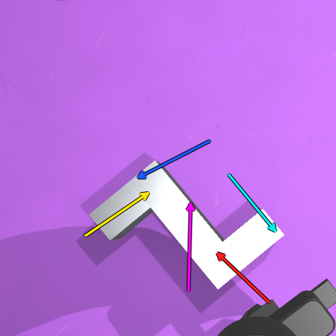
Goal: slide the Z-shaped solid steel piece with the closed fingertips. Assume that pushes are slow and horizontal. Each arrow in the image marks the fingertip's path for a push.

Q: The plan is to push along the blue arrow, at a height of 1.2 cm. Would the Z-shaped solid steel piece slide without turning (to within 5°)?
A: No.
